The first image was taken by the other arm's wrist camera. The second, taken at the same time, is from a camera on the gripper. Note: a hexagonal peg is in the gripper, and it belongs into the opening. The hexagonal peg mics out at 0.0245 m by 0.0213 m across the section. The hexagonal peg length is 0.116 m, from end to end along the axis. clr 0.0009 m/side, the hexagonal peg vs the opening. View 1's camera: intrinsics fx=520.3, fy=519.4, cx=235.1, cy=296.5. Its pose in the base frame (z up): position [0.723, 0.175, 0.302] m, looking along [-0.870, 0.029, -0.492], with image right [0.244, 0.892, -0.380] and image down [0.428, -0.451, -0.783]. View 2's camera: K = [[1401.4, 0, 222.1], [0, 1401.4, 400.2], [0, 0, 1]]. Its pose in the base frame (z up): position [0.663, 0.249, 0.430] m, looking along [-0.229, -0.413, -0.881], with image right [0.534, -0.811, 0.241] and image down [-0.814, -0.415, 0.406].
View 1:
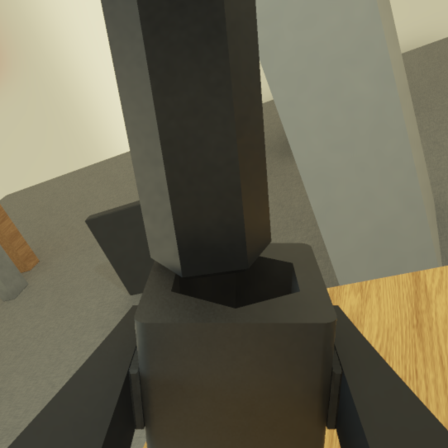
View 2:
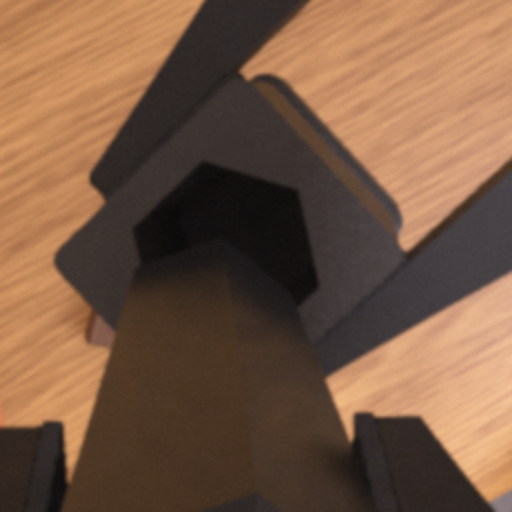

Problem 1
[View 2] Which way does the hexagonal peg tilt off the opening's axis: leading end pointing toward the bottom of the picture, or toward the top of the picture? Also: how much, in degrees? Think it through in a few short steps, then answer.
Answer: Leading end at (206, 324)
50 mm back along its center line: (208, 415)
If it were straight, that would be at (152, 403)
The difference has a component of 11.5 px toward the bottom of the picture
At about 9.71 px/mm, that's 11.5 / 9.71 = 1.2 mm
Its back end leans asin(1.2 / 50) = 1° that way, so its leading end points toward the top of the picture
So: Up, 1°

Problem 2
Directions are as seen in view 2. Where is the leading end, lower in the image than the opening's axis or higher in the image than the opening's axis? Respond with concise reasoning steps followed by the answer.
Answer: Leading end at (206, 324), opening at (225, 257)
Gap along the axis ≈ 1.3 mm
Pushed straight in, it lands at (207, 323)
Its miss has a component of 65.8 px toward the bottom of the picture
Scale that way ≈ 7.34 px/mm
Offset = 65.8 / 7.34 = 9.0 mm
So: Lower

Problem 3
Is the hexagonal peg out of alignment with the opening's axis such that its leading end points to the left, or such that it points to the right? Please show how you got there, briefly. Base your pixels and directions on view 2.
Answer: Leading end at (206, 324)
50 mm back along its center line: (208, 415)
If it were straight, that would be at (152, 403)
The difference has a component of 55.5 px to the right
At about 9.88 px/mm, that's 55.5 / 9.88 = 5.6 mm
Its back end leans asin(5.6 / 50) = 6° that way, so its leading end points to the left
So: Left

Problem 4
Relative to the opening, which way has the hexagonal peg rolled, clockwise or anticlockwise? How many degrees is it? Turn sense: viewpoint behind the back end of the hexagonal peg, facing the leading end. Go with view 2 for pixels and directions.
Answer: Clockwise, 24°

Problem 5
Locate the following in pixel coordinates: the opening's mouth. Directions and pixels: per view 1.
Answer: (235, 276)

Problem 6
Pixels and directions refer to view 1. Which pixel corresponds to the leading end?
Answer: (212, 254)

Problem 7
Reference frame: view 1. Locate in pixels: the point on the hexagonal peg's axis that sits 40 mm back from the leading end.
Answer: (183, 35)

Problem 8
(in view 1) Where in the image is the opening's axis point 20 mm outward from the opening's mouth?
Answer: (235, 170)

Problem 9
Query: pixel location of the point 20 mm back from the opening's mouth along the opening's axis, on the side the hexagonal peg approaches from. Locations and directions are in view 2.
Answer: (210, 276)

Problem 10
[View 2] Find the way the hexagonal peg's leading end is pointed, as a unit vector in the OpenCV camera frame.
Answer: [-0.02, -0.23, 0.97]

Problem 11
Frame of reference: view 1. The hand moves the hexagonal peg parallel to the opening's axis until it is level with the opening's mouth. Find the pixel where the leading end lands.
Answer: (212, 260)

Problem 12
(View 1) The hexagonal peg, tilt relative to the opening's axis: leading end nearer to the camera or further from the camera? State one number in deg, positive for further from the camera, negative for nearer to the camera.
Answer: +4

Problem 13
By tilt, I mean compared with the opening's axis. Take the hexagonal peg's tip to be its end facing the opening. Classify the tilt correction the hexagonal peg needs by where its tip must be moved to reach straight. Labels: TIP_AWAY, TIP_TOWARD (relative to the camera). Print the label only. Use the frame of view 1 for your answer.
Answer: TIP_TOWARD
